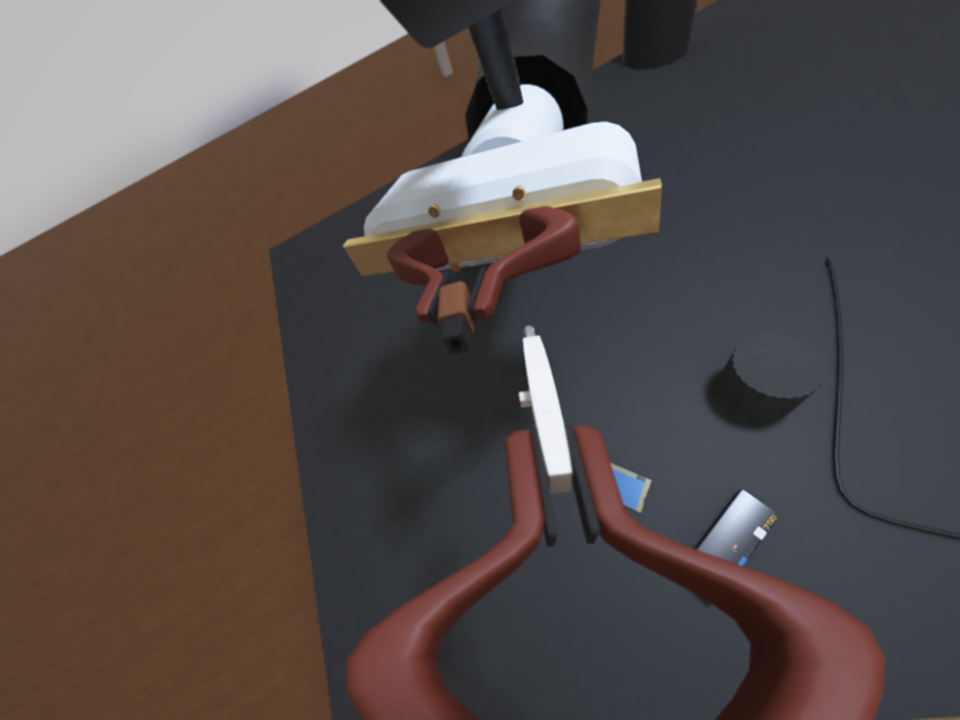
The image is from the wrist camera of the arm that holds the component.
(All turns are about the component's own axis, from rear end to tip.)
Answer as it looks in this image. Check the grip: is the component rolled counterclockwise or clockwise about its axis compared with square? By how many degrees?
5 degrees counterclockwise
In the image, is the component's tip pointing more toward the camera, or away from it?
away
